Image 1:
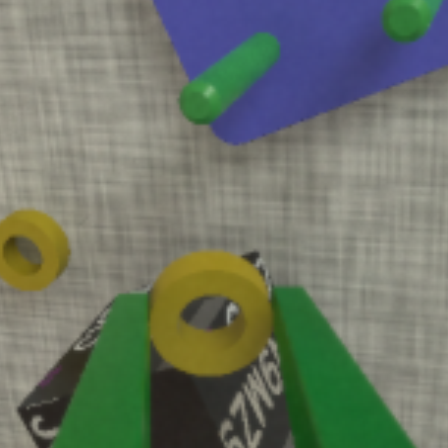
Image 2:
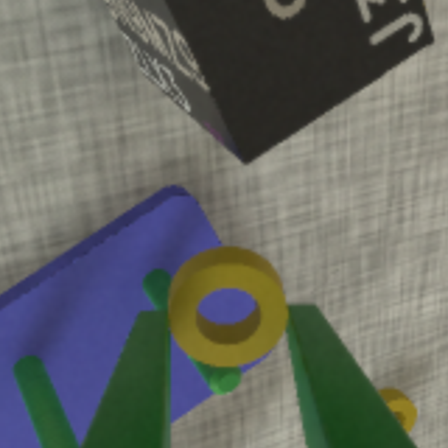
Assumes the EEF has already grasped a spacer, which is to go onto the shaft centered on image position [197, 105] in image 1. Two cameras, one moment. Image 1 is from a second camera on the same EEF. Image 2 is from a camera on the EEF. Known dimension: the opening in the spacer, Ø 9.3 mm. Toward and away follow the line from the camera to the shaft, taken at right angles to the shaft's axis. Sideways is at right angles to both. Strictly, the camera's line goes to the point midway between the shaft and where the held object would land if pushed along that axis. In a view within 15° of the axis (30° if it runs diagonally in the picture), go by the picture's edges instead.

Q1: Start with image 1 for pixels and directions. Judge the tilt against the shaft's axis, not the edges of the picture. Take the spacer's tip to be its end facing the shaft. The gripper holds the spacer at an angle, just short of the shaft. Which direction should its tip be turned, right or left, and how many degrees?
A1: Right, 21 degrees
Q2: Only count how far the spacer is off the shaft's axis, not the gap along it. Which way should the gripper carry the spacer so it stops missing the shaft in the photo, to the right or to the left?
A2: It should carry it to the left.
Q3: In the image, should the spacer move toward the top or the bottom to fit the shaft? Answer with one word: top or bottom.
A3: top
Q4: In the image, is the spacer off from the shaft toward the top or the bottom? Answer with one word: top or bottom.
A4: bottom
